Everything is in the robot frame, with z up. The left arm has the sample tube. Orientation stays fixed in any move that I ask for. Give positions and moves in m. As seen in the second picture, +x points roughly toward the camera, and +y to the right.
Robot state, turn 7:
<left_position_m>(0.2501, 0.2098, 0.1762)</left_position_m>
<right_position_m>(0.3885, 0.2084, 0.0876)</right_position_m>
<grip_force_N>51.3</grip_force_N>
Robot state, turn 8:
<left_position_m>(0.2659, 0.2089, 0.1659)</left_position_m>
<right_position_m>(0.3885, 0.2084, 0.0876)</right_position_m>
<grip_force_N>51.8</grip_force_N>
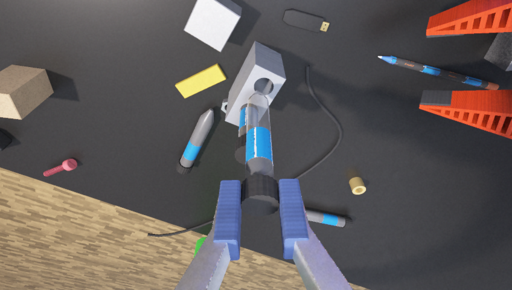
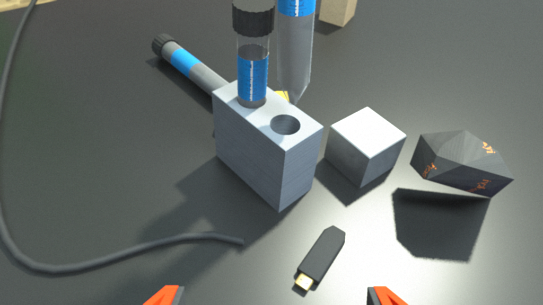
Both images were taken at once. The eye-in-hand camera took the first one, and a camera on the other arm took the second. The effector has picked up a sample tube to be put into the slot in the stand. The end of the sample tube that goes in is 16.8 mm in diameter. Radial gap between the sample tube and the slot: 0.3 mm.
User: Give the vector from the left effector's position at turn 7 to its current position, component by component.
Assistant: (0.0158, -0.0009, -0.0103)

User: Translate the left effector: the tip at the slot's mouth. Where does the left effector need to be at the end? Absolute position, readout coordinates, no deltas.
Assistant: (0.2705, 0.2059, 0.1540)

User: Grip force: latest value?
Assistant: 51.8 N
